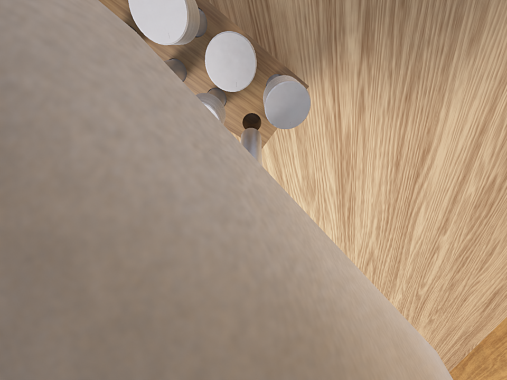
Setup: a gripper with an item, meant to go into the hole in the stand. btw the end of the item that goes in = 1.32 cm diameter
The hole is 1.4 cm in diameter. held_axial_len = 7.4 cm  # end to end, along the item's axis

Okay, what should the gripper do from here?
Swing the item's tail end 3° to the near side, pivoting on its tip. Move the item 0.26 cm to the near side. Then push it straight in.
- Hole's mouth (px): (251, 122)
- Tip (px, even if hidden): (251, 136)
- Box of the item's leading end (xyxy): [242, 128, 259, 144]
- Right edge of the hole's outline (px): (261, 123)
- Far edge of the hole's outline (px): (251, 132)
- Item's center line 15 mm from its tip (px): (250, 147)
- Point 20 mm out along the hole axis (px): (251, 132)
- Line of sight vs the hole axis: 18°
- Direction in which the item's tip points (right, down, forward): [0.01, -0.62, 0.78]
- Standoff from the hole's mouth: 2.15 cm
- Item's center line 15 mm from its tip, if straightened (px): (250, 146)
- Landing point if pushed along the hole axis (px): (251, 126)
